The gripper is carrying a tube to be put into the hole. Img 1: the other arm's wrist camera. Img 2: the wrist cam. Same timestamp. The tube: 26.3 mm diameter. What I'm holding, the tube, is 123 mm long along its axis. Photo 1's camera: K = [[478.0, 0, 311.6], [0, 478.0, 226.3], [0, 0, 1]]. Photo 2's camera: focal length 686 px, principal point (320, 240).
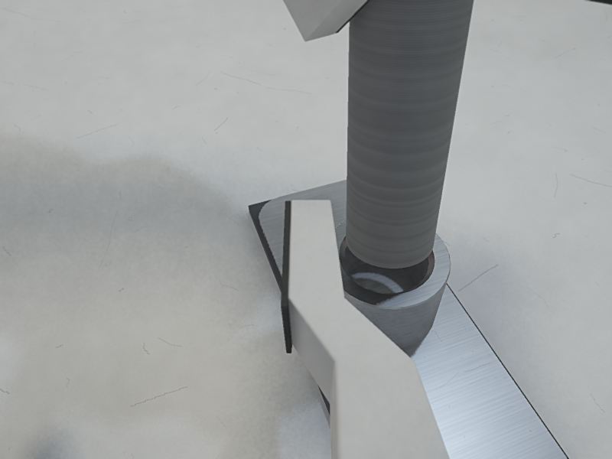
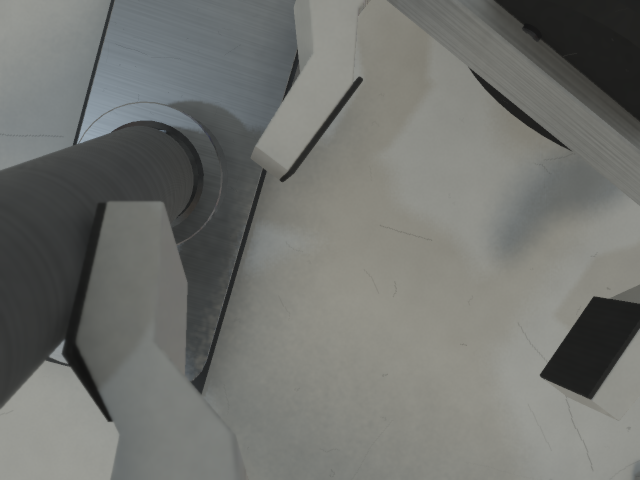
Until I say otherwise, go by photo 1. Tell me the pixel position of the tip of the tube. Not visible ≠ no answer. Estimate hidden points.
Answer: (389, 238)

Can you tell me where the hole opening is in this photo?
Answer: (386, 255)

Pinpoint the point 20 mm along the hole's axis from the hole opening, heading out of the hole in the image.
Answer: (394, 210)

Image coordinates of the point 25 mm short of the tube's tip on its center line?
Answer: (395, 167)

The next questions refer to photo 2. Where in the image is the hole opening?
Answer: (147, 177)

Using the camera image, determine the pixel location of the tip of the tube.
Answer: (142, 177)

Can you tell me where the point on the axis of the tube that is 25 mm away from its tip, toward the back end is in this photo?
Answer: (113, 196)

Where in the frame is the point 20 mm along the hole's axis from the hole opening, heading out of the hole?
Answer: (132, 179)

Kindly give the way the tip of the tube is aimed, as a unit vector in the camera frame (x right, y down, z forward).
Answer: [0.00, -0.25, 0.97]

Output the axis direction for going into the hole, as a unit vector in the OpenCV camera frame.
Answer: [-0.08, -0.12, 0.99]

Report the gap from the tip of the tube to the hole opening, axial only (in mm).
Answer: 7.7

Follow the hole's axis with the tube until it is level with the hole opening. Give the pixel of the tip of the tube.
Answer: (147, 177)

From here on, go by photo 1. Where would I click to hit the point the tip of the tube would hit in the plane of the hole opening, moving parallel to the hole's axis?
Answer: (386, 255)

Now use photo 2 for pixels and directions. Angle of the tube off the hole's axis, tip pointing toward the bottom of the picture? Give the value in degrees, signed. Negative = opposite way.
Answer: -8

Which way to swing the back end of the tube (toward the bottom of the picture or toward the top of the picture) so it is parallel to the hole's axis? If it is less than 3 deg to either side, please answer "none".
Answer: Up

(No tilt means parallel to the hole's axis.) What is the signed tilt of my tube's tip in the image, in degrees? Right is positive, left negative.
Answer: 4°
